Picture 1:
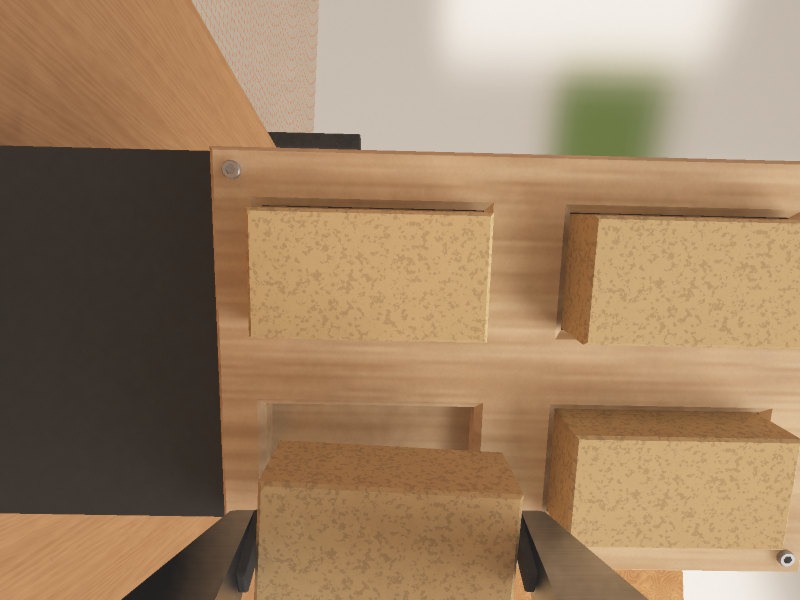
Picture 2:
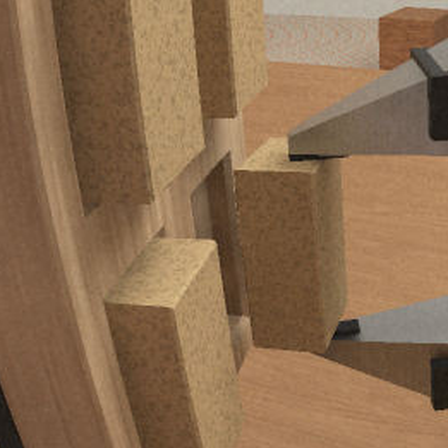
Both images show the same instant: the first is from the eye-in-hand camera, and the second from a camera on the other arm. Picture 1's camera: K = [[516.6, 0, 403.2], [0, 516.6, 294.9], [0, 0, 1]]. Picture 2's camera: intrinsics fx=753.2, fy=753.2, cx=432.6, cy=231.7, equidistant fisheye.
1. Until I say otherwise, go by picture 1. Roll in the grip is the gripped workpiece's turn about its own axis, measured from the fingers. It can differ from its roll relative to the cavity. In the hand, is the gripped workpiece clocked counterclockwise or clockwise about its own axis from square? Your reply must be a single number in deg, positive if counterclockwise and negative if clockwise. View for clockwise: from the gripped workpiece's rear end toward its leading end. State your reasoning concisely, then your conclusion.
Across its leading end, its midline runs from (281, 496) to (493, 507)
Square in the fingers, that would run from (281, 501) to (493, 501)
So it's rolled about 3° clockwise
Final answer: -3
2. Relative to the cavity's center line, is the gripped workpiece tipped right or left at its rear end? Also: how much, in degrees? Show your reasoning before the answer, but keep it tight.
Leading end at (388, 501)
20 mm back along its center line: (387, 550)
If it were straight, that would be at (386, 555)
The difference has a component of 0.8 px right
At about 4.7 px/mm, that's 0.8 / 4.7 = 0.2 mm
Its rear end leans asin(0.2 / 20) = 1° that way, so its leading end points left
Final answer: Right, 1°
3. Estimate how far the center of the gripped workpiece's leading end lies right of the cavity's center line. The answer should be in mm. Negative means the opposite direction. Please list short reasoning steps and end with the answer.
Leading end at (388, 501), cavity at (369, 461)
Gap along the axis ≈ 10.3 mm
Pushed straight in, it lands at (388, 479)
Its miss has a component of 20.6 px right
Scale that way ≈ 3.71 px/mm
Offset = 20.6 / 3.71 = 5.6 mm
Final answer: 5.6
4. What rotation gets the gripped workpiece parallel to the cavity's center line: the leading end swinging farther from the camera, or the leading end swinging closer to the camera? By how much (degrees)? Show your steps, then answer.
If it were straight, the gripped workpiece would be seen about 32° from end-on
It's seen about 29° from end-on
Its rear end leans 32 - 29 = 3° closer to the camera, so its leading end points farther from the camera
Final answer: Closer, 3°
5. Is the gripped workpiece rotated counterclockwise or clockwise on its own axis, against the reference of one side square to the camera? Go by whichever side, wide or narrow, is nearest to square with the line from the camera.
Clockwise
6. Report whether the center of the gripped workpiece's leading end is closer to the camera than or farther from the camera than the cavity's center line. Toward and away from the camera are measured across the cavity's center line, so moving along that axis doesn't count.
Farther
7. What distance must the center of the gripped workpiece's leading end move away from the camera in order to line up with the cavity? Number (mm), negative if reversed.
-5.0
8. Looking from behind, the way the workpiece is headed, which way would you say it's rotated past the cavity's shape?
Clockwise.
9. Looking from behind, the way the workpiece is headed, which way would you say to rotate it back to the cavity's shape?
Counterclockwise.
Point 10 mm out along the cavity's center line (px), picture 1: (367, 481)
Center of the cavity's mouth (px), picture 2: (223, 264)
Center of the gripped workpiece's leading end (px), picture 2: (259, 241)
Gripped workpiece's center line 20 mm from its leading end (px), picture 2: (324, 245)
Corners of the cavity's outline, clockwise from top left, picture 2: (228, 157), (247, 316), (220, 370), (193, 198)
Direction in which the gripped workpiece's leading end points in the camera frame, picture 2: [-0.99, -0.05, 0.12]
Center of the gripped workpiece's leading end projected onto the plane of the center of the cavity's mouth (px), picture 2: (226, 240)
